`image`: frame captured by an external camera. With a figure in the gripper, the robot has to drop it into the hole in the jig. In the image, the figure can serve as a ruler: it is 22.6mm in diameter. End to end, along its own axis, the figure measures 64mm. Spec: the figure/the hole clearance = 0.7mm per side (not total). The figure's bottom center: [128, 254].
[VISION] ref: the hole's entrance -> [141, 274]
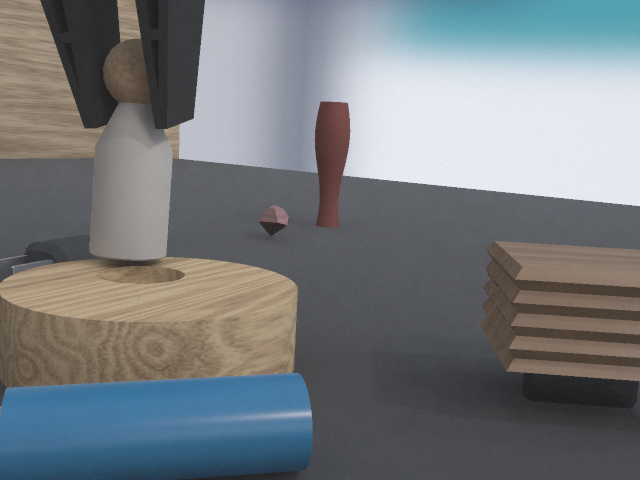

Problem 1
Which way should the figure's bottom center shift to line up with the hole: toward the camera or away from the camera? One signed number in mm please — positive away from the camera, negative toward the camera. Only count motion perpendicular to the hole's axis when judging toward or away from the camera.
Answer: -19
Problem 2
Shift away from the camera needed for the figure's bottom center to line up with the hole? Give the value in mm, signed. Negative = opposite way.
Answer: -19
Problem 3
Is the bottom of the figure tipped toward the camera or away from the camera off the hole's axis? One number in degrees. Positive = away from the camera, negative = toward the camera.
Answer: -1.4
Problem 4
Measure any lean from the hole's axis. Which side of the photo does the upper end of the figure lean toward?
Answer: The right.
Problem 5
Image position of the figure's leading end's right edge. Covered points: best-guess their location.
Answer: [164, 256]
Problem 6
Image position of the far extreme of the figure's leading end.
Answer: [128, 249]
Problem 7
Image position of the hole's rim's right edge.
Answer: [184, 274]
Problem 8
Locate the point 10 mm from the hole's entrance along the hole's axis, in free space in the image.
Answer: [141, 239]
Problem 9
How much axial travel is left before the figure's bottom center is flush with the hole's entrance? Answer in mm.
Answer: 2 mm
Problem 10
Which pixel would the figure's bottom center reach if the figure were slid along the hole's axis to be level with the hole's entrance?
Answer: [128, 261]
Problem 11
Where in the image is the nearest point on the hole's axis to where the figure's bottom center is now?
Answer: [141, 266]
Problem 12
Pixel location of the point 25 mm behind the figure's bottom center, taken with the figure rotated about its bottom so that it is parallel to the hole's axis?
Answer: [129, 171]
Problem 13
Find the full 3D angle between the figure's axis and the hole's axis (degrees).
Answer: 2.9
